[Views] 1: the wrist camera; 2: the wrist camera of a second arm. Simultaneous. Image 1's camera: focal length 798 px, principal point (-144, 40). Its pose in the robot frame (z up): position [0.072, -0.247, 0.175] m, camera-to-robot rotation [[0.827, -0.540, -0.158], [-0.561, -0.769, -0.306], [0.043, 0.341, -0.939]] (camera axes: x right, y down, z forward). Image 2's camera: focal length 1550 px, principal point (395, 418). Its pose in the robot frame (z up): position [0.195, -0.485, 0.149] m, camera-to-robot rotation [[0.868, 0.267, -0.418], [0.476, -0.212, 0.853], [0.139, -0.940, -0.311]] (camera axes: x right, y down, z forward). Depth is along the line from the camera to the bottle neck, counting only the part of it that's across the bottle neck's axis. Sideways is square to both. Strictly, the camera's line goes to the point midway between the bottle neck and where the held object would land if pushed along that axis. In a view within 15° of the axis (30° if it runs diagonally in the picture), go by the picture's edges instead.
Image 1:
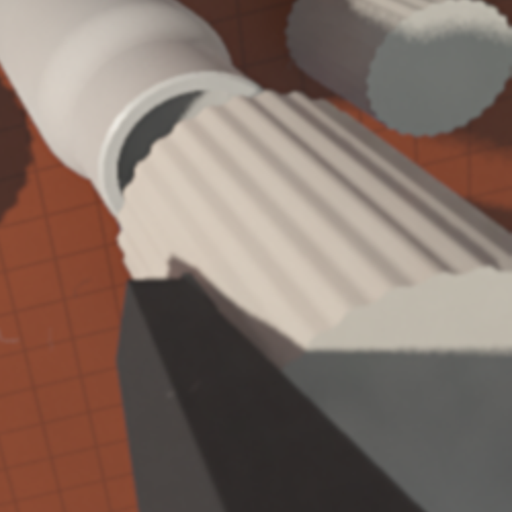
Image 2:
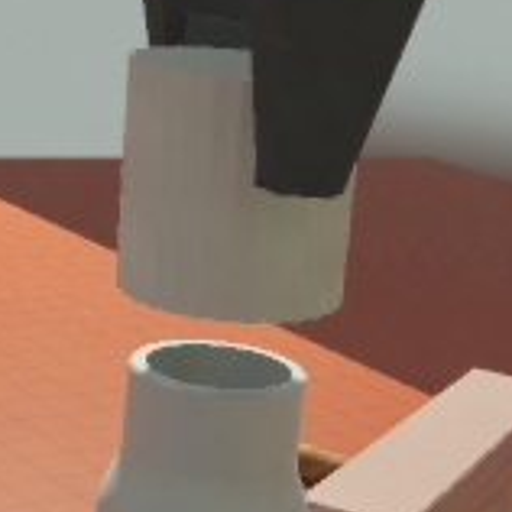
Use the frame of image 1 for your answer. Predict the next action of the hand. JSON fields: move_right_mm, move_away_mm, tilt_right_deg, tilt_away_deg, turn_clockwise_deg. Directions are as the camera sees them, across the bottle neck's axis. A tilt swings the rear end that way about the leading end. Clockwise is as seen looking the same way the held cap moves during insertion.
{"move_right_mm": -0.8, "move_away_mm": -1.0, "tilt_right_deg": 1, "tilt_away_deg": -2, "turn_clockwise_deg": 0}
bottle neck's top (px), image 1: (194, 161)
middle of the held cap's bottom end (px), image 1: (247, 209)
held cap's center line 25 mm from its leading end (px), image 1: (393, 374)
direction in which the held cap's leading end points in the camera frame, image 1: [-0.05, -0.37, 0.93]
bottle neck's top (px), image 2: (219, 365)
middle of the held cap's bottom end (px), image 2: (229, 290)
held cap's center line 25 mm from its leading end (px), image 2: (244, 103)
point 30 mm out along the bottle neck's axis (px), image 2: (243, 147)
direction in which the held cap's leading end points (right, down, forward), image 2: [-0.11, 0.94, 0.33]
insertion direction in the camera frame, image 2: [-0.14, 0.94, 0.31]
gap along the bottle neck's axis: 0.0110 m
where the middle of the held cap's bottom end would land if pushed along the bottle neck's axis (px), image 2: (221, 368)
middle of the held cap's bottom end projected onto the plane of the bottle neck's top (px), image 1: (203, 163)
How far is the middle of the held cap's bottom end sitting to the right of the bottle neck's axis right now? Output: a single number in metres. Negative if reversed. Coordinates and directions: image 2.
0.0003
